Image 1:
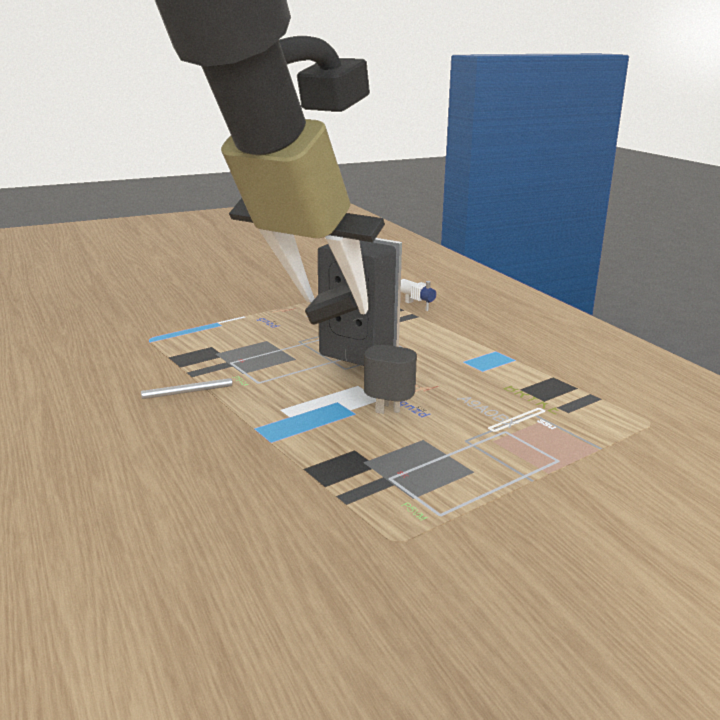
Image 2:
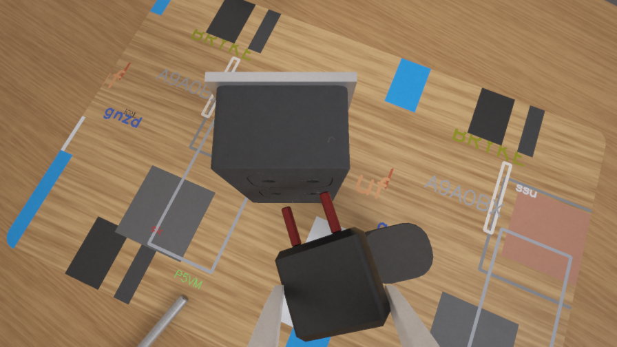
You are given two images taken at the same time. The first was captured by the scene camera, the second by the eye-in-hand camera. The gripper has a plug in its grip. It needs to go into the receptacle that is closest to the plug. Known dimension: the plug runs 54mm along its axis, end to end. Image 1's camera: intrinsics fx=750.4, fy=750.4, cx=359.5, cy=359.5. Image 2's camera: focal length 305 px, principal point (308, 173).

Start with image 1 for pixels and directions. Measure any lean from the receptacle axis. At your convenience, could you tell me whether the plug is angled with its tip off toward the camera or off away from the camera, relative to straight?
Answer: Away
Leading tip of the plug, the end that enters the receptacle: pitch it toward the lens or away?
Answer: Toward the lens
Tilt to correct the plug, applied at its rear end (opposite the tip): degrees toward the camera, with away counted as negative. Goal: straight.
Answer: -15.1°
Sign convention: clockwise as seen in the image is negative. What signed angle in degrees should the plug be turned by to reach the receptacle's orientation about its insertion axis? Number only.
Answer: -25.0
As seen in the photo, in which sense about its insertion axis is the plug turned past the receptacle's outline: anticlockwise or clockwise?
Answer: anticlockwise
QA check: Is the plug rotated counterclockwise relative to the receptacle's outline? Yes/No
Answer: Yes
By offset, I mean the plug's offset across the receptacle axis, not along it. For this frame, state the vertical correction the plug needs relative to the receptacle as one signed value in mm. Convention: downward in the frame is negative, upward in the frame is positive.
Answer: +3 mm
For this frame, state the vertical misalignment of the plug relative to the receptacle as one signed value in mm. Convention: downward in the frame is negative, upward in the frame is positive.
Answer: -3 mm
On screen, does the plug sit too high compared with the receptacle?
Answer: No
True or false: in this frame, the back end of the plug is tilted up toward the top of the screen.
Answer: False
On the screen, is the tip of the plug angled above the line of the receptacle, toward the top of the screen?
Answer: Yes
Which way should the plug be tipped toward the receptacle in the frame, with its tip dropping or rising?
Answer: dropping
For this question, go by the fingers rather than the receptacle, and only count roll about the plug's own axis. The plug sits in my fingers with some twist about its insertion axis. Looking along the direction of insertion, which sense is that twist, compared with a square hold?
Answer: Counterclockwise
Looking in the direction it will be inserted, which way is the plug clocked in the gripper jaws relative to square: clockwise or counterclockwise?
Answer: Counterclockwise
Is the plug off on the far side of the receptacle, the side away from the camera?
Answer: No
